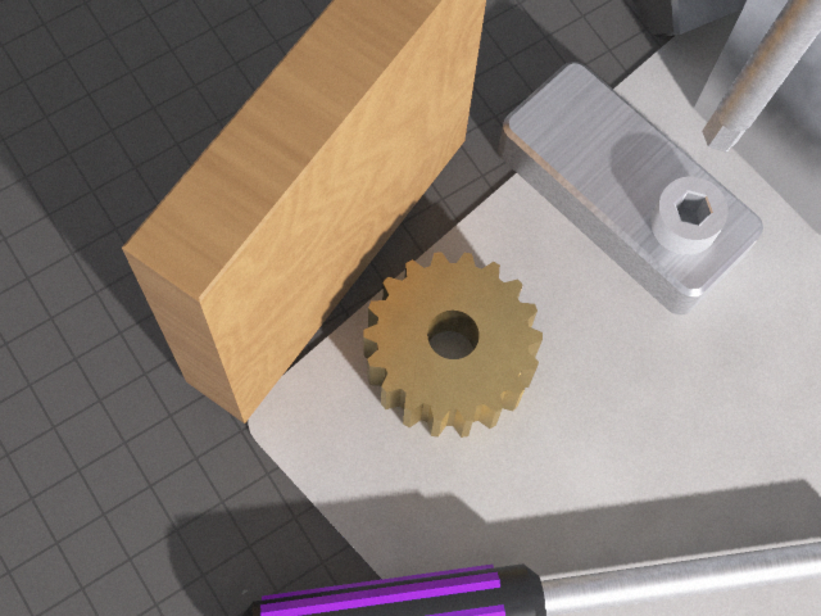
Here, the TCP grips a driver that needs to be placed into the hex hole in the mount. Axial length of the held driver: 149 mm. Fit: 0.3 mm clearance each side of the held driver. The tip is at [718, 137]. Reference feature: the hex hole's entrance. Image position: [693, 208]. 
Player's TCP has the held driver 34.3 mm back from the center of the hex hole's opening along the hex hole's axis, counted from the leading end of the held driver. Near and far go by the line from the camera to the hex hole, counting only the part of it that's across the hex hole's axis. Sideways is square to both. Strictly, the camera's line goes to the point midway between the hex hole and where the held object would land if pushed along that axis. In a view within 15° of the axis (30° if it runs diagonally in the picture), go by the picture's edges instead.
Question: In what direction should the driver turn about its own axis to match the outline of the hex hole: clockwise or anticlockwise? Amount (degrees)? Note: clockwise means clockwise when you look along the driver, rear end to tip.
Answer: 0.0°
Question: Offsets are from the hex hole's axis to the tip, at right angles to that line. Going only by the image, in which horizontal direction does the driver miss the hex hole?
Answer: Leftward
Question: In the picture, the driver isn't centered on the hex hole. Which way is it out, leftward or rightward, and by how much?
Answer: Leftward, 3.0 mm
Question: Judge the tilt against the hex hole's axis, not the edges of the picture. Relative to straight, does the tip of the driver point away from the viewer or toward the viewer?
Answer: toward
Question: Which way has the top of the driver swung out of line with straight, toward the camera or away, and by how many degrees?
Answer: Away from the camera, 5.4°
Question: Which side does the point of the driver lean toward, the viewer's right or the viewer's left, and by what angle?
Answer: The viewer's left, 3.4°
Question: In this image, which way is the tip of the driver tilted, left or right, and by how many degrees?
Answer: Left, 3.4 degrees
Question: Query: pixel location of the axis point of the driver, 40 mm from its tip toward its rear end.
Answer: [789, 36]
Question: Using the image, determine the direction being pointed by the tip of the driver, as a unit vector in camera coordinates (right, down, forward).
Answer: [-0.13, 0.37, 0.92]
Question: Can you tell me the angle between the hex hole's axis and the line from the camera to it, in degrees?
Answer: 27.1°
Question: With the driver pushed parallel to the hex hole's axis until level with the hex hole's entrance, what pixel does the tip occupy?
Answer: [683, 199]
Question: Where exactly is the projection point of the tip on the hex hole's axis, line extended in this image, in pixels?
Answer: [729, 146]
